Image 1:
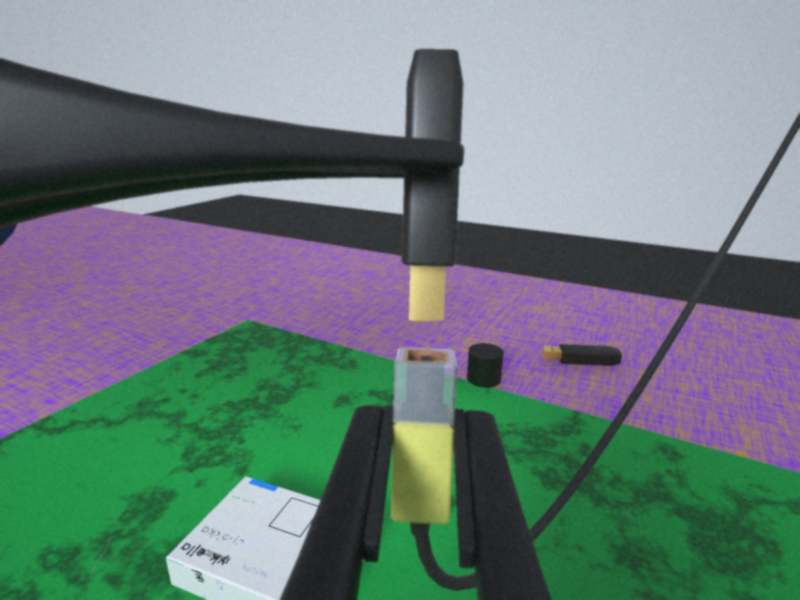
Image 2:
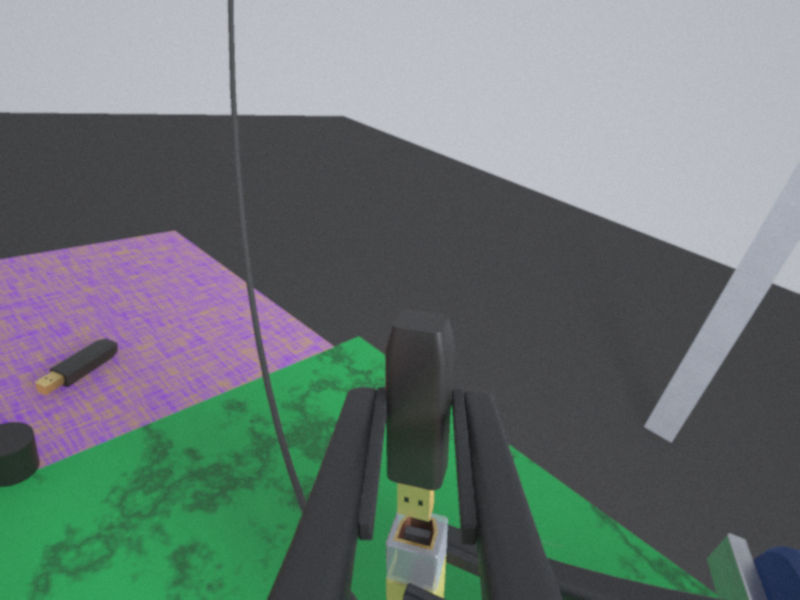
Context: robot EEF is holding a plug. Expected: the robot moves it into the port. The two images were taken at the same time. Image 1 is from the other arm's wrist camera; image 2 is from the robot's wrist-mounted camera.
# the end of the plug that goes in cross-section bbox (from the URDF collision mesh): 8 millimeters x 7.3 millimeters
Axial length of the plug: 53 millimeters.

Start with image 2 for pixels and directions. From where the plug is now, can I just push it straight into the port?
Yes. It's lined up and straight, so guide it straight in.
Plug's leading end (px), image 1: (426, 318)
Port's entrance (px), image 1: (426, 355)
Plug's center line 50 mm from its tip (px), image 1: (435, 74)
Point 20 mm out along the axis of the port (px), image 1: (429, 265)
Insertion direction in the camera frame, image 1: [-0.03, 0.99, 0.17]
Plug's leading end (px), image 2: (417, 506)
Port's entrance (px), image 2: (417, 529)
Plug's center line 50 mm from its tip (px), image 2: (420, 334)
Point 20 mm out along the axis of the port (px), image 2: (418, 471)
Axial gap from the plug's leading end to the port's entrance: 8 mm
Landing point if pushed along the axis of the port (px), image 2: (416, 530)
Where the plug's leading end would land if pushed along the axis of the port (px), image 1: (425, 355)
